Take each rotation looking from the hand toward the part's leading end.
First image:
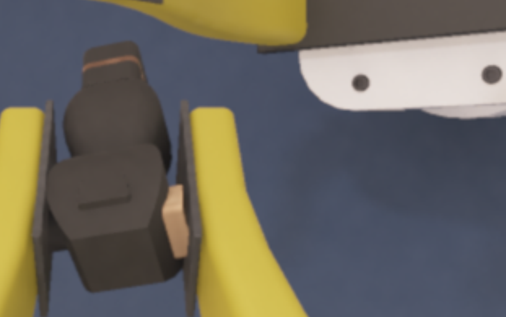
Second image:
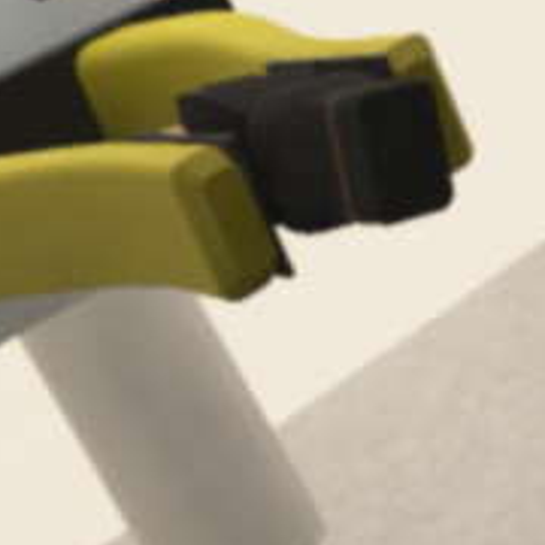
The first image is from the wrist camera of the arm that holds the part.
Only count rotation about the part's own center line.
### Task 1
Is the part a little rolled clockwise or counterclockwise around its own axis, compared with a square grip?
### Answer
Counterclockwise
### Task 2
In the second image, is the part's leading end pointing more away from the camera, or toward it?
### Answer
Toward
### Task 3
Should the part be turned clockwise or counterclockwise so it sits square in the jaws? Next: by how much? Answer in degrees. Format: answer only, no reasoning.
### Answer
Clockwise, 14°
